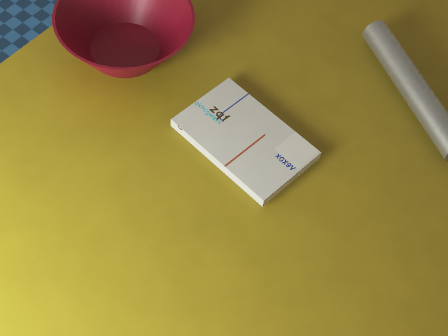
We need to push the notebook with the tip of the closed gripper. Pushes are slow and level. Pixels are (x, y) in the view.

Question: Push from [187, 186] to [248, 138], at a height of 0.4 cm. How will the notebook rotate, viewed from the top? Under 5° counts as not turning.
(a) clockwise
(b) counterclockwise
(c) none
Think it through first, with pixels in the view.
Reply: In the view, it goes mostly right.
The center of mass is at [244, 138].
The push's line passes through the center of mass.
Pushing right, through the center of mass, slides it with almost no turn.
Answer: c
